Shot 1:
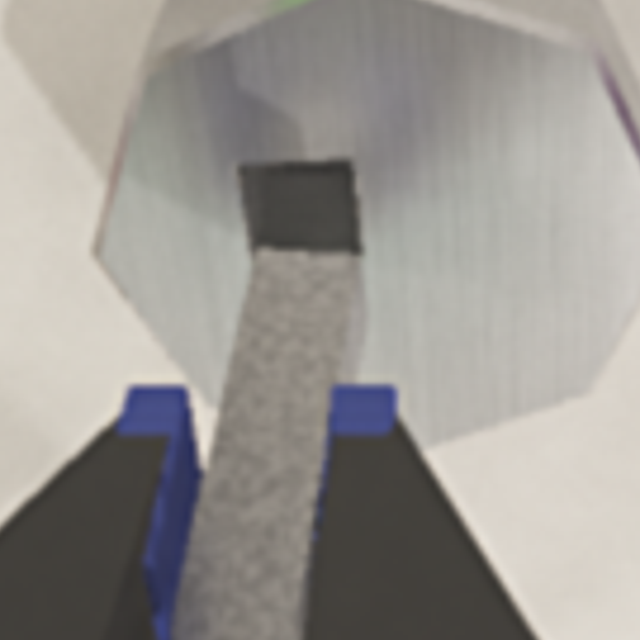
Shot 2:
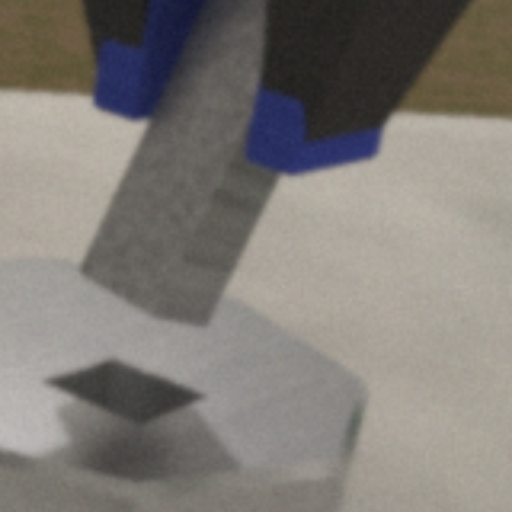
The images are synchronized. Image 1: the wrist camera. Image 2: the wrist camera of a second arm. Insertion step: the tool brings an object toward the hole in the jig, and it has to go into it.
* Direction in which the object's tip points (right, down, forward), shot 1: [0.11, -0.87, 0.48]
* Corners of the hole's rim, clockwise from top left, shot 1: (236,166), (352,159), (362,256), (251,261)
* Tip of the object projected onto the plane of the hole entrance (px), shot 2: (128,376)
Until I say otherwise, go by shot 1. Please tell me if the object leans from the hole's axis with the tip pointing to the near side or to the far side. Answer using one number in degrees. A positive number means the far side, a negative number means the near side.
-19
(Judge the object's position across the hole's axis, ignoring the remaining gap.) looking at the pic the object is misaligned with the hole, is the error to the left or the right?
to the right
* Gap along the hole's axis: 8 mm
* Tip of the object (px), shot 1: (314,282)
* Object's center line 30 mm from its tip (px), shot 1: (259,555)
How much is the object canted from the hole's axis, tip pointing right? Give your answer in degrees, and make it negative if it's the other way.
3
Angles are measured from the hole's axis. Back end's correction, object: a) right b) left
a
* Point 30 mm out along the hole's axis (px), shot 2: (177,100)
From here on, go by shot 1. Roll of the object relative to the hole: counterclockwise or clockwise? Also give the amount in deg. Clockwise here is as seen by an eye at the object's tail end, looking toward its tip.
Clockwise, 2 degrees
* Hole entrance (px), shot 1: (300,211)
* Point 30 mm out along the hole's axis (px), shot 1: (271,402)
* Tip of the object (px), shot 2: (141,301)
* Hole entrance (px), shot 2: (125,389)
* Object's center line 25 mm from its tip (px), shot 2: (251,73)
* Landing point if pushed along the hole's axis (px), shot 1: (320,235)
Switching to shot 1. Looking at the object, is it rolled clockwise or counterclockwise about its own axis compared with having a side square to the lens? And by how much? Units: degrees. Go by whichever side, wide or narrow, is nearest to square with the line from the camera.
Counterclockwise, 13 degrees
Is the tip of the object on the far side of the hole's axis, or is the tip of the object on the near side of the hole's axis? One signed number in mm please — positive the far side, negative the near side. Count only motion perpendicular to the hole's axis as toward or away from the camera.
3
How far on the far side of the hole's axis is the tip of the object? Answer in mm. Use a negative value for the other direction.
3
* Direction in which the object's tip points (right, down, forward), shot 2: [-0.42, 0.89, 0.17]
